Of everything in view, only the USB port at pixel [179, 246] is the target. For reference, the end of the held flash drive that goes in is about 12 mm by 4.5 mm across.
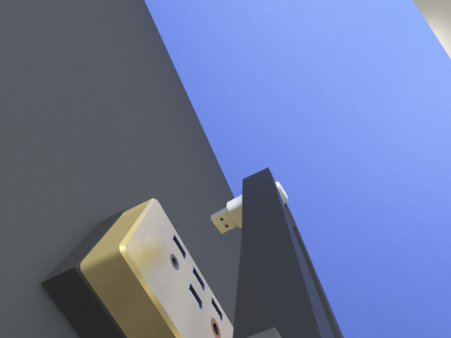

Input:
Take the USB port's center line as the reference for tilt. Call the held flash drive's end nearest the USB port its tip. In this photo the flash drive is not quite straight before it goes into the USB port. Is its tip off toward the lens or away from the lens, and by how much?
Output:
Away from the lens, 7°
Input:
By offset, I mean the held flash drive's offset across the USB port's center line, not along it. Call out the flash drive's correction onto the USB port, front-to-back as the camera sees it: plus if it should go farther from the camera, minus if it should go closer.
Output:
-18 mm
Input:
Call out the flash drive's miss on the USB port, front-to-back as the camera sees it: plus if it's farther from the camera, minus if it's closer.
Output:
+18 mm
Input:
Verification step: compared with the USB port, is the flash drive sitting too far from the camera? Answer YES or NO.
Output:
YES
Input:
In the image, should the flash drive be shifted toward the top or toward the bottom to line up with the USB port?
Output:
Toward the bottom
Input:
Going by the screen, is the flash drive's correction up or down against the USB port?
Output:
The correction is down on the screen.
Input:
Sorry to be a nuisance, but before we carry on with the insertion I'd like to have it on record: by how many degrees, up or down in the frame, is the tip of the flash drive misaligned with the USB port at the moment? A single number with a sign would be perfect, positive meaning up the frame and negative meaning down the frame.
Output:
-2°
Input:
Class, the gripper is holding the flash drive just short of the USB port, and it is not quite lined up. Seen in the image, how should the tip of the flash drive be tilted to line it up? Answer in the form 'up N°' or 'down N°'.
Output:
up 2°
